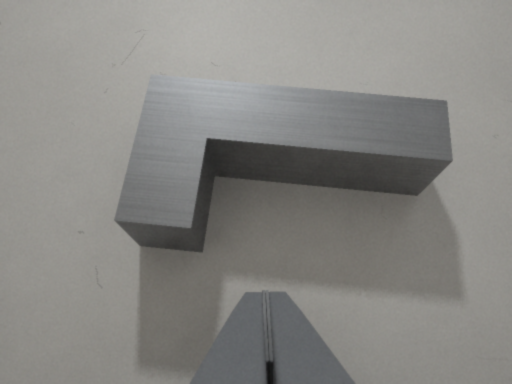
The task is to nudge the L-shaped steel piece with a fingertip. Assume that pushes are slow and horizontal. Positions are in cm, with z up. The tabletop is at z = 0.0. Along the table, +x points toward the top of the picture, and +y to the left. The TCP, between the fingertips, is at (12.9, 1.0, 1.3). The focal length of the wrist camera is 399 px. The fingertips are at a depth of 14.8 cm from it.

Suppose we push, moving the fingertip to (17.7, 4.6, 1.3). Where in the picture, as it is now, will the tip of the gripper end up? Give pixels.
(178, 187)

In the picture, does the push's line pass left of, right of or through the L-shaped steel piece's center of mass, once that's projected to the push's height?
Left of it

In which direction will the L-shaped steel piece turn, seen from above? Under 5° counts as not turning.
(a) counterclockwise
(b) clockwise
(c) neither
b
